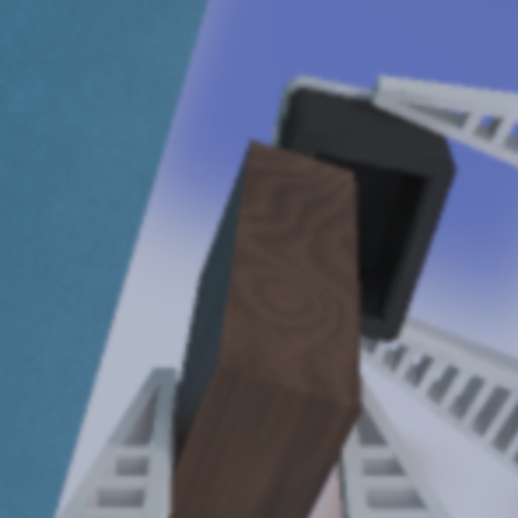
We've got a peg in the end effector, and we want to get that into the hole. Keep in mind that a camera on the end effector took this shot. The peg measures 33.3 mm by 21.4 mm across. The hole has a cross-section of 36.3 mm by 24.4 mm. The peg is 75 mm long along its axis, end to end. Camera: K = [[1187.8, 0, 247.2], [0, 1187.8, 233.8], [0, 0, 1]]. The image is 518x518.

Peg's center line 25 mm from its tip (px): (268, 292)
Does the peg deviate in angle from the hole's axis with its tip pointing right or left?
Right
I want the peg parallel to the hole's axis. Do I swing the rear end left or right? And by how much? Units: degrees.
3° right
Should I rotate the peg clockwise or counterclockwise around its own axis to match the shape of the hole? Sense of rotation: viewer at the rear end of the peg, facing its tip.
Counterclockwise
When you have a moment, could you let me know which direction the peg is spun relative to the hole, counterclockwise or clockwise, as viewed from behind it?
Clockwise
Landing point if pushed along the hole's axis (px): (273, 199)
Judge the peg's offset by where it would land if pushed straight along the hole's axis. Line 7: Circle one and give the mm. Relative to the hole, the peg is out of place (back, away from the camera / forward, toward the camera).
Forward, toward the camera, 12 mm
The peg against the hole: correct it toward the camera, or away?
away
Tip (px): (274, 226)
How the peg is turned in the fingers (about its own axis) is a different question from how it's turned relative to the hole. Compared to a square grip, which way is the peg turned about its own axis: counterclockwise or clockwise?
Clockwise
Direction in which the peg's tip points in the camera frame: [0.06, -0.49, 0.87]
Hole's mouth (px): (349, 241)
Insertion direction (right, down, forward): [0.01, -0.49, 0.87]
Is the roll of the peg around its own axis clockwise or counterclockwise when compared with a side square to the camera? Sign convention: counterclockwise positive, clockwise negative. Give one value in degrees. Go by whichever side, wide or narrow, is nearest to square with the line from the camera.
-15
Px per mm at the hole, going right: 4.7
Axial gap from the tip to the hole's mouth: 12 mm
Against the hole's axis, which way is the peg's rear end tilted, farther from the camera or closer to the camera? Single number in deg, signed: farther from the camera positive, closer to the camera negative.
0
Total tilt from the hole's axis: 3°
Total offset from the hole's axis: 19 mm
